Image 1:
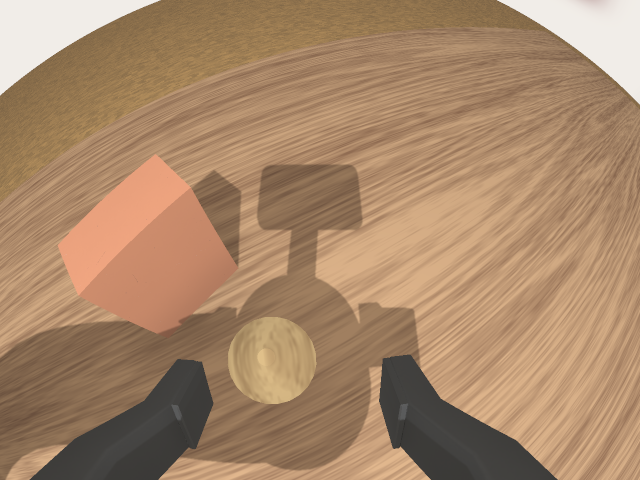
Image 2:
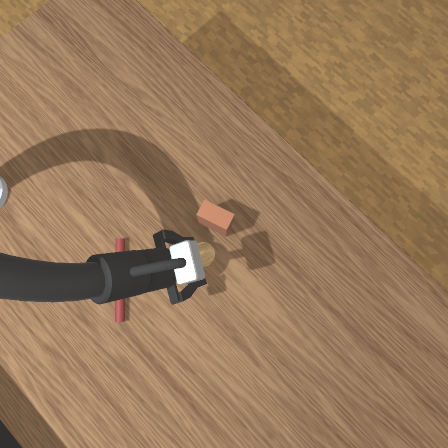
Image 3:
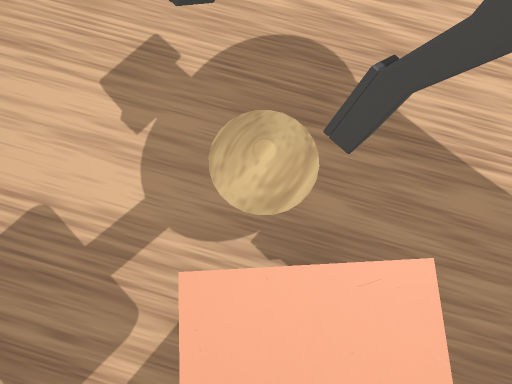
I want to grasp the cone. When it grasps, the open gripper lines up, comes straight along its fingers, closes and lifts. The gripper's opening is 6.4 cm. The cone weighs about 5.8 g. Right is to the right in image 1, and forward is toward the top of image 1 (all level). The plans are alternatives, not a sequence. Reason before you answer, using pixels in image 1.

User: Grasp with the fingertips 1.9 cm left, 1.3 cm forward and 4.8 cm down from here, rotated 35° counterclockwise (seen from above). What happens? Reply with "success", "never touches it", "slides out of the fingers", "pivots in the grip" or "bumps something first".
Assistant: Open fingertips: [218, 392] and [313, 326]
Their height above the table: -0.4 cm
Way in: a finger hits the table at [347, 337].
Answer: bumps something first

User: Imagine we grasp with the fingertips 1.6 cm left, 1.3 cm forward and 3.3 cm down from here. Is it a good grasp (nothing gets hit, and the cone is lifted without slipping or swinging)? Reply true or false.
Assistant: Open fingertips: [204, 356] and [333, 356]
Their height above the table: 1.1 cm
Way in: clear.
The fingers overlap it by 0.5 cm from their tips.
They meet a corner or a slope.
That's too steep for friction to hold.
Answer: false
